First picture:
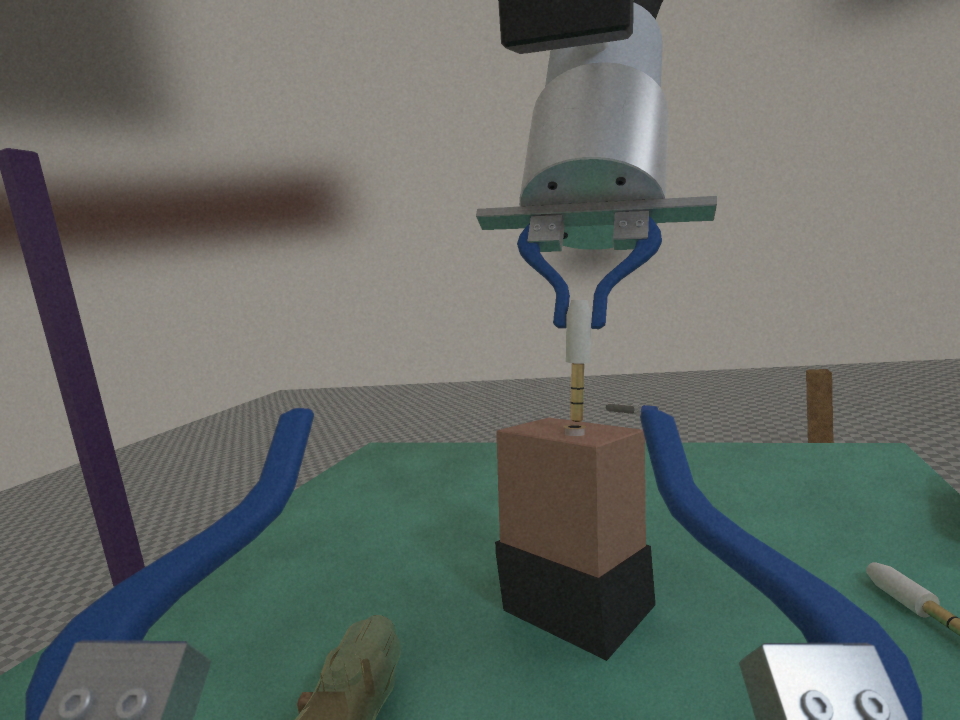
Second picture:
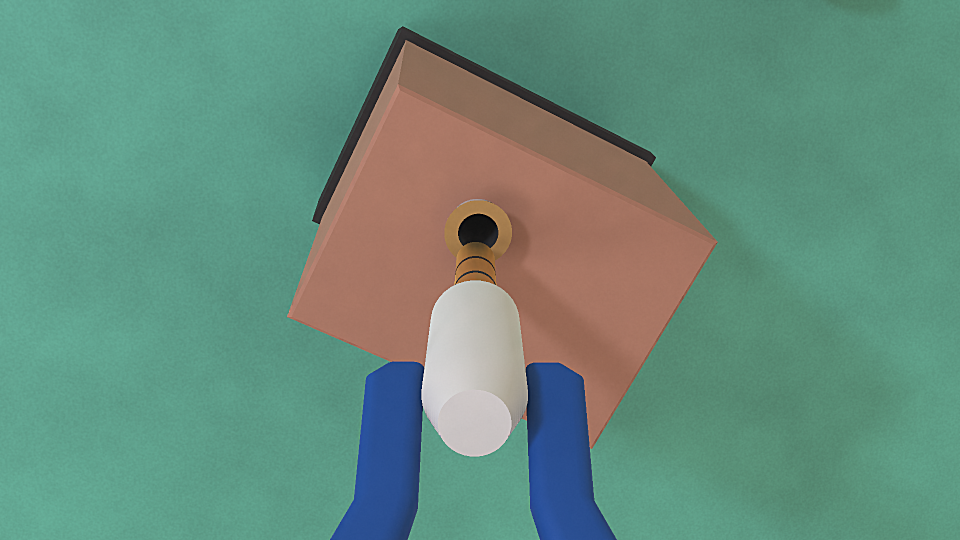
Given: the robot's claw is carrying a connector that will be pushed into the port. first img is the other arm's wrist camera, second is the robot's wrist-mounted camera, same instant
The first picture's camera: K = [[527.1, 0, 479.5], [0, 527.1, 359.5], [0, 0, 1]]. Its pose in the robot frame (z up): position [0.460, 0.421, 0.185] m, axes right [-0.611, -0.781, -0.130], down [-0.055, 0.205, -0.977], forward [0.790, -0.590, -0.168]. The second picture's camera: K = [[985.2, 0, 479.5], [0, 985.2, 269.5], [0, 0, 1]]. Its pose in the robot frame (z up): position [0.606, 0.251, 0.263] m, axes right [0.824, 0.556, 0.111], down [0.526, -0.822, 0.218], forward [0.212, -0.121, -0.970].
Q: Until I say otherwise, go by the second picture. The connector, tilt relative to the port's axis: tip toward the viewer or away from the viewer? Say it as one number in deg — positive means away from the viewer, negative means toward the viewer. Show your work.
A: If it were straight, the connector would be seen about 19° from end-on
It's seen about 17° from end-on
Its back end leans 19 - 17 = 2° toward the viewer, so its tip points away from the viewer
=> +2

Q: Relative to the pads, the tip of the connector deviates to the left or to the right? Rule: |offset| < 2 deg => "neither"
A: neither

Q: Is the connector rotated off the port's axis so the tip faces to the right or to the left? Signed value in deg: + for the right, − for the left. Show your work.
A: Tip at x=475, y=258
50 mm back along its center line: x=474, y=382
If it were straight, that would be at x=494, y=397
The difference has a component of 17.4 px to the left
At about 8.54 px/mm, that's 17.4 / 8.54 = 2.0 mm
Its back end leans asin(2.0 / 50) = 2° that way, so its tip points to the right
=> +2

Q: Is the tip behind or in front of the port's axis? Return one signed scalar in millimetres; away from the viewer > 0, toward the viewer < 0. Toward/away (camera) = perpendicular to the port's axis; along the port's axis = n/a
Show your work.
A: The second picture: tip at x=475, y=258, port at x=478, y=233
The first picture: tip at x=576, y=420, port at x=574, y=426
Let g be the gap along the axis, d the offset away from the second picture's camera, and s the offset to the right in the second picture
s ≈ -1.1 mm
In the second picture it looks 4.1 mm out along the axis: 0.31 g + 0.95 d + 0.01 s = 4.1
In the first picture it looks 3.0 mm out along the axis: 0.98 g + 0.2 d = 3.0
Solving: g = 2.3 mm, d = 3.6 mm
=> +3.6

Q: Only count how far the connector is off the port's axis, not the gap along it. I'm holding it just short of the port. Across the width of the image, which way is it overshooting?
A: To the left.

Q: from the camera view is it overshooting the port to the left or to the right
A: to the left
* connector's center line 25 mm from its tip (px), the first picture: x=577, y=371
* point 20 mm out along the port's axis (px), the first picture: x=573, y=387
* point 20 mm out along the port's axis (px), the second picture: x=484, y=274
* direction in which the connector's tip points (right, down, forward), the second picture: [0.00, -0.30, 0.95]
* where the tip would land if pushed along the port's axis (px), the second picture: x=474, y=254
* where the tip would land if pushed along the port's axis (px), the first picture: x=576, y=425

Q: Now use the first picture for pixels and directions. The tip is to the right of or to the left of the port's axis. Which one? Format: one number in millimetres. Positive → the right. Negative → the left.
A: +1.1

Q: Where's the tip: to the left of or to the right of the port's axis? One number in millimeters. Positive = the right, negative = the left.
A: +1.1
